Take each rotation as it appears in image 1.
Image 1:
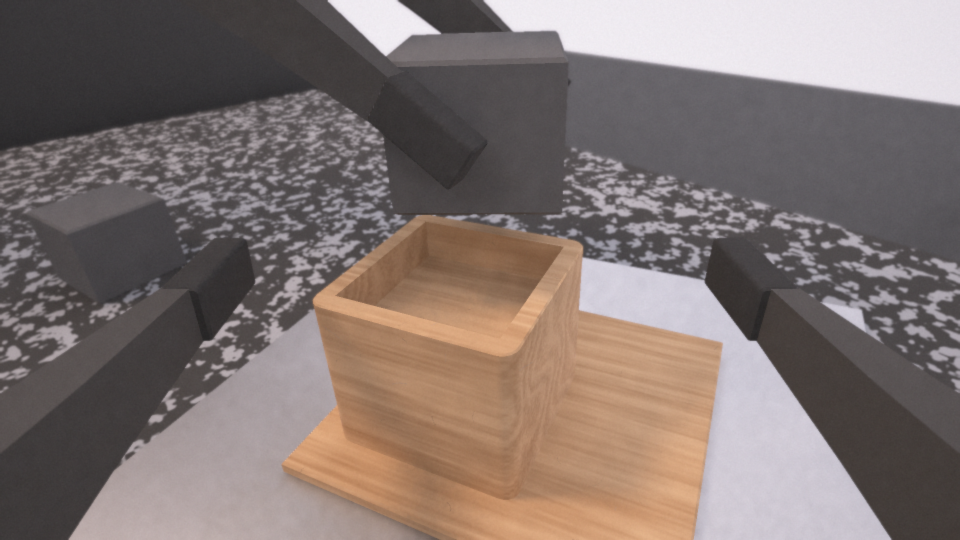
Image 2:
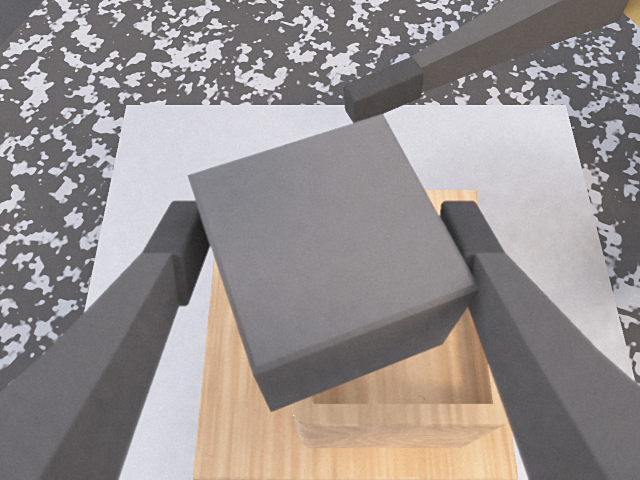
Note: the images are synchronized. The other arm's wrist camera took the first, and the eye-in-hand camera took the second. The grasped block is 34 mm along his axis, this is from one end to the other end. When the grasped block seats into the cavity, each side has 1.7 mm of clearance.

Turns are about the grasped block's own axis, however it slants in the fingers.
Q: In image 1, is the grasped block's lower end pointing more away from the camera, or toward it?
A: away
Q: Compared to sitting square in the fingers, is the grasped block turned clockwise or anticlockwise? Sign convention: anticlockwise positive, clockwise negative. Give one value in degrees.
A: 21
